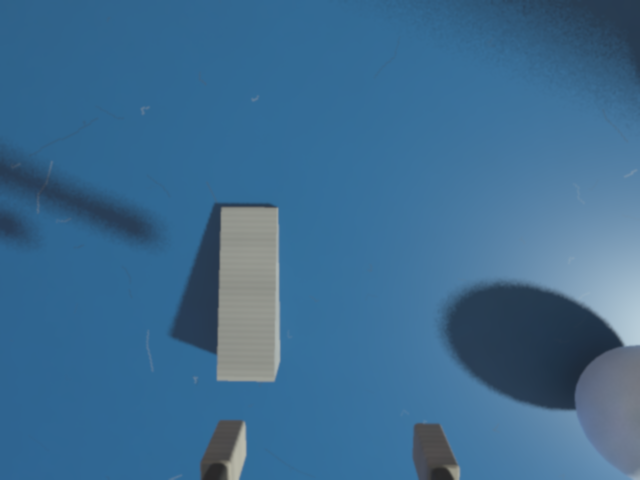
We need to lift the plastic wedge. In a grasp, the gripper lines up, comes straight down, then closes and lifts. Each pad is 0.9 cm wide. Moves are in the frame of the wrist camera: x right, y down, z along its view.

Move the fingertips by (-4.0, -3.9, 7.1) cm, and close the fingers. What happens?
It's held firmly, and lifts cleanly.

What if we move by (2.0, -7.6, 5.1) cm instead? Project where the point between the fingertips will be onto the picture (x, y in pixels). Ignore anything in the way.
(373, 199)
